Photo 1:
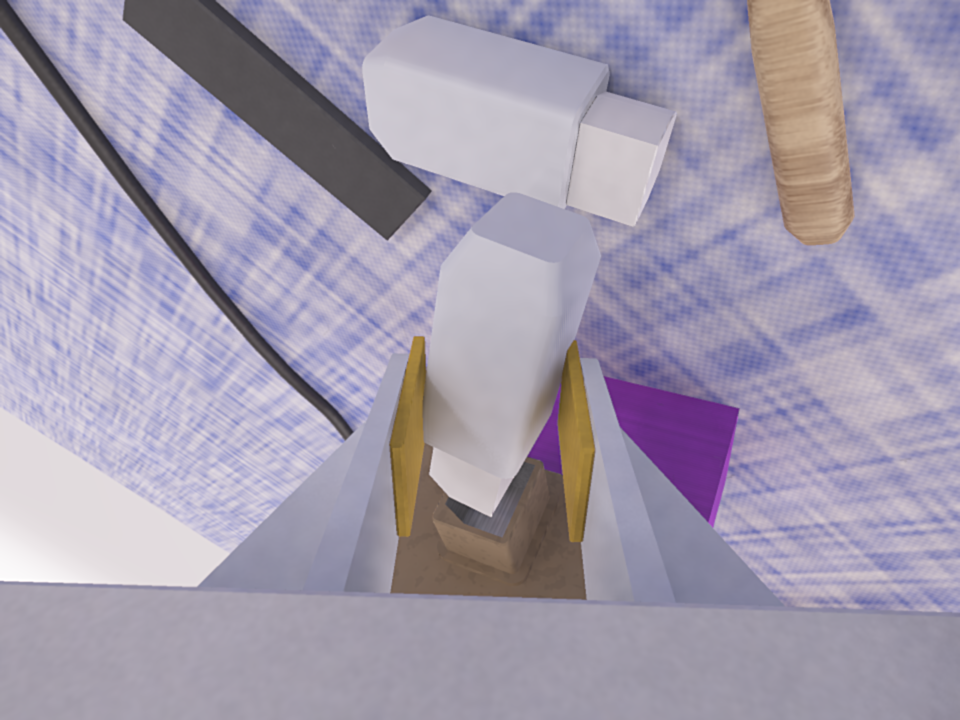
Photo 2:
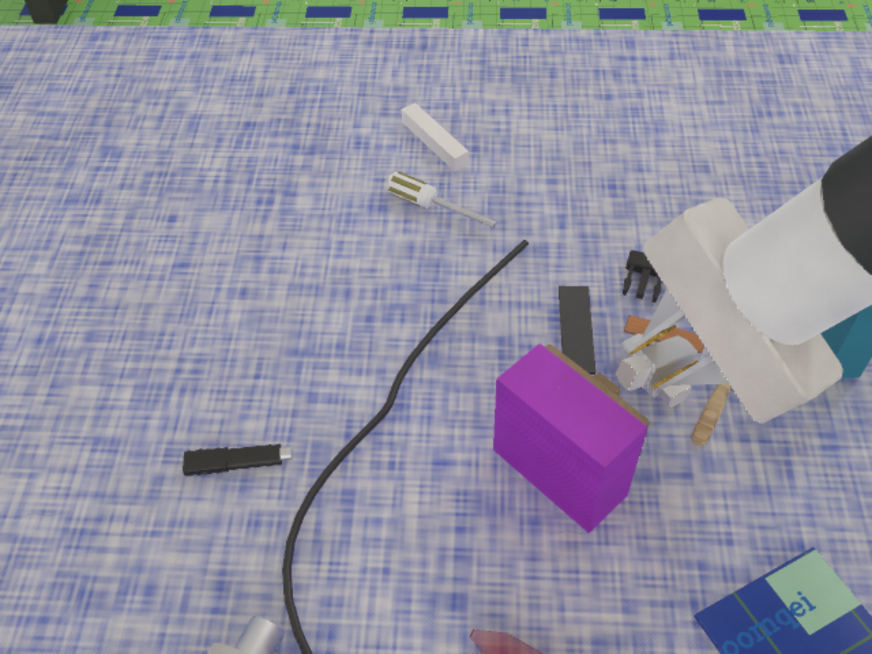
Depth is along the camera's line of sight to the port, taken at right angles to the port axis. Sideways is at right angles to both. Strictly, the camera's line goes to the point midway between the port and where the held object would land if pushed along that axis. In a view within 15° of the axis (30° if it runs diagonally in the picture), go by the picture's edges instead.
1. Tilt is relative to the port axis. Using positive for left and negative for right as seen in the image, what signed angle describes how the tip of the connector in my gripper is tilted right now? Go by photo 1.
20°

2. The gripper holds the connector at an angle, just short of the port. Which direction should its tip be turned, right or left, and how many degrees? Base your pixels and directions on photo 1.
Right, 20 degrees

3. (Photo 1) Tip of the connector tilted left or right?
Left

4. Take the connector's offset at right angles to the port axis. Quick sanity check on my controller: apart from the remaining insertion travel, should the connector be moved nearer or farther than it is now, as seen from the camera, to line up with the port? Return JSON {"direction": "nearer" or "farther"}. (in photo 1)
{"direction": "farther"}

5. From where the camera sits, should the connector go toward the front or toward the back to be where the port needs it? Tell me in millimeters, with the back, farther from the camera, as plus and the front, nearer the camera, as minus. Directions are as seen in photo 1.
+3.5 mm

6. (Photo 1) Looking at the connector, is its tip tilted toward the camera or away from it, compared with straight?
toward

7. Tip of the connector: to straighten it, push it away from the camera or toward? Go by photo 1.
Away

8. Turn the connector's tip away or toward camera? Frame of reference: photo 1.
away
